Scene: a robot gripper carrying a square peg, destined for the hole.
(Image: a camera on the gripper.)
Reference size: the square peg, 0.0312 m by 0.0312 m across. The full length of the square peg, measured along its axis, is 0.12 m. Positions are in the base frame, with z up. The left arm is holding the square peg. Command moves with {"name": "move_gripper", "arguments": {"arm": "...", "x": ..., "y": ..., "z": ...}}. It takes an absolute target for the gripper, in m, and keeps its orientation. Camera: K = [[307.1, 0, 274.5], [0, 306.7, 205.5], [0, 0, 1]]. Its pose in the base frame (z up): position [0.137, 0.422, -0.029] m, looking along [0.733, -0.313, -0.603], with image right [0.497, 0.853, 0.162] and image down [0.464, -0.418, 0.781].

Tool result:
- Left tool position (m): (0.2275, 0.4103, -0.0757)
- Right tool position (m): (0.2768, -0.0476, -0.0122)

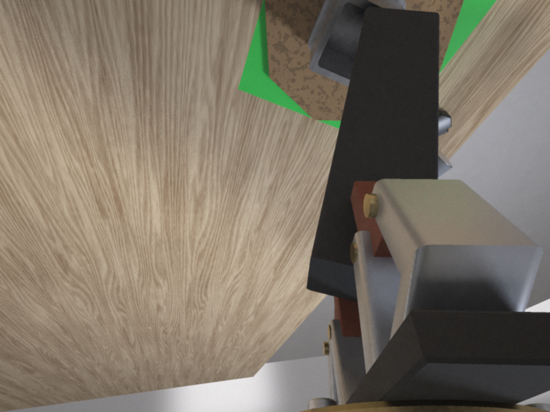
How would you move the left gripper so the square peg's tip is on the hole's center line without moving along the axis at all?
{"name": "move_gripper", "arguments": {"arm": "left", "x": 0.2244, "y": 0.3956, "z": -0.0792}}

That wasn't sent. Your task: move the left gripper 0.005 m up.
{"name": "move_gripper", "arguments": {"arm": "left", "x": 0.2275, "y": 0.4103, "z": -0.0707}}
